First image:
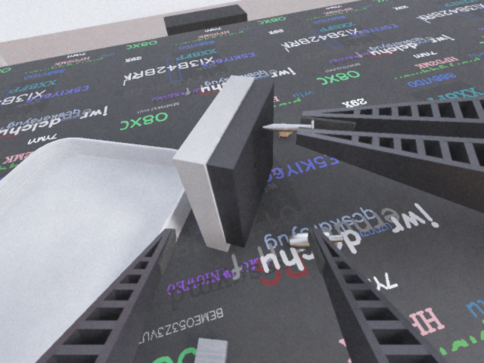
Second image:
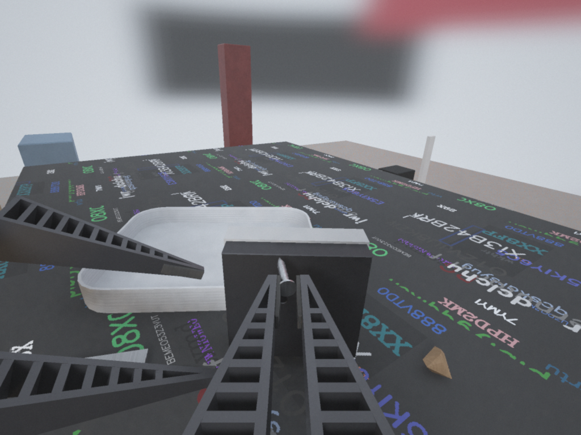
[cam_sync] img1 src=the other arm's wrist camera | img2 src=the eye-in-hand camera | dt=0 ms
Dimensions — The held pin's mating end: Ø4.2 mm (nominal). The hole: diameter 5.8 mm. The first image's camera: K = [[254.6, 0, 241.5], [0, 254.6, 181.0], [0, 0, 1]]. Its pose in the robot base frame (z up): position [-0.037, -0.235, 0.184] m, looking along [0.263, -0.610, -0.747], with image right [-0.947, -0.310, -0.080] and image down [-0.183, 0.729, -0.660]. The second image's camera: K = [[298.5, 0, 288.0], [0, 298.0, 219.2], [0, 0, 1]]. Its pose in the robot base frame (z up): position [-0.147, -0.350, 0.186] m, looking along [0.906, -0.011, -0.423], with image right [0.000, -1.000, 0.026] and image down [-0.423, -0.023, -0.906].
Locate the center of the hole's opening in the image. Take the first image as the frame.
[255, 165]

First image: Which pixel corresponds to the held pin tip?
[262, 127]

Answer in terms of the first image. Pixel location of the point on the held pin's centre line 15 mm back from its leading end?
[289, 128]

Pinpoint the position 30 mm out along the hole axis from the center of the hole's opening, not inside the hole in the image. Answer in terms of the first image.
[300, 173]

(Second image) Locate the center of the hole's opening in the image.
[282, 299]

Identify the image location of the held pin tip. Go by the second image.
[279, 257]

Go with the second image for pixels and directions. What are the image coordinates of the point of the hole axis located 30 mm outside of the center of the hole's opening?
[281, 336]

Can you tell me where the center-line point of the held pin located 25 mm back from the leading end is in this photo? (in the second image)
[286, 285]

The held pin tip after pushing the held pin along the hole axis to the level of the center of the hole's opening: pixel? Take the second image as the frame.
[279, 252]

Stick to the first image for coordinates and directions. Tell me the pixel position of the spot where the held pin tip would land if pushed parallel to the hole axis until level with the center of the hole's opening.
[252, 125]

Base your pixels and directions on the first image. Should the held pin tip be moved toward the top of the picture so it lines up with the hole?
no

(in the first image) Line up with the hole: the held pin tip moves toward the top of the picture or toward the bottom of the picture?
down

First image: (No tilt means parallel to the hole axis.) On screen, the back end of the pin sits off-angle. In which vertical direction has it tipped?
Up

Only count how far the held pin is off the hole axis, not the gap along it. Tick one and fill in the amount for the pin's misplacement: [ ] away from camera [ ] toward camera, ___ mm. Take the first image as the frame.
Toward camera, 24.9 mm

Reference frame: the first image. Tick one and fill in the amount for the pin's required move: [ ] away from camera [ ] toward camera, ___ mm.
Away from camera, 24.9 mm
